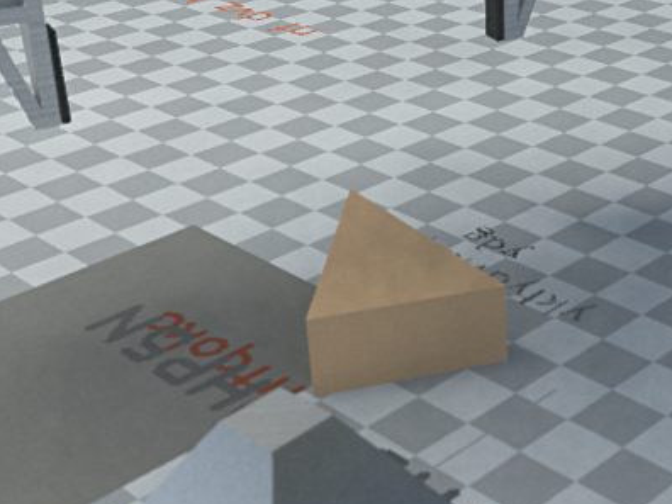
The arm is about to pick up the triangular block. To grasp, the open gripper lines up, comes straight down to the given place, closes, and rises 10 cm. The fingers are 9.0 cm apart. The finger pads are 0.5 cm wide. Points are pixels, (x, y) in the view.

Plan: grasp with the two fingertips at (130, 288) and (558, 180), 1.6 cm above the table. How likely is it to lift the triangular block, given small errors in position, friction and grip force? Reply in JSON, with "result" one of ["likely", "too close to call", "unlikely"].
{"result": "too close to call"}
